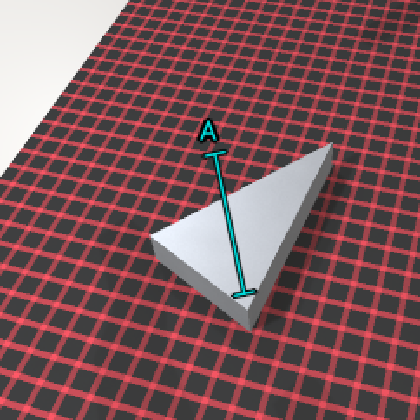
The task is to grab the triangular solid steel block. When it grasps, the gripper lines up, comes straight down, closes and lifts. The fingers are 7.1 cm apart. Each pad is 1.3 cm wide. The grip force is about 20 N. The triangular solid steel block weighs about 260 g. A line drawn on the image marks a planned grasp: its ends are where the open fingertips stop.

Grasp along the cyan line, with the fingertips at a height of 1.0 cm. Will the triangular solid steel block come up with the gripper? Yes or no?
No
